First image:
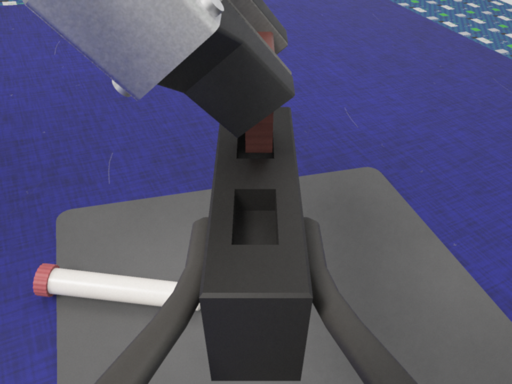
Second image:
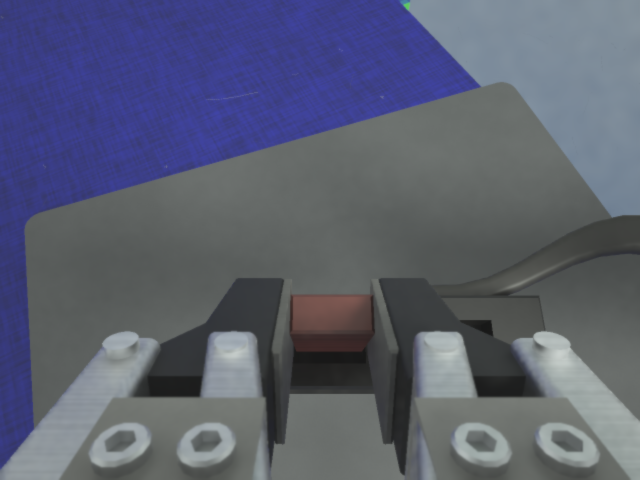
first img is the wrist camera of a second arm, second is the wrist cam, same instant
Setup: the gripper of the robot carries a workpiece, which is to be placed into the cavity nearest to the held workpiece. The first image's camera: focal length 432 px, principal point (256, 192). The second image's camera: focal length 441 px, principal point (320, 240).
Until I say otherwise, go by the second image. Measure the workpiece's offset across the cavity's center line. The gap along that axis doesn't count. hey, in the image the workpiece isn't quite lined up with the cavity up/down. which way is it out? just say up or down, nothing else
up

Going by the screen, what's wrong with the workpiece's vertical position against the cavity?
It's high

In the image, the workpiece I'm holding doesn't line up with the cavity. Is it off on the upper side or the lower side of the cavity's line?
upper
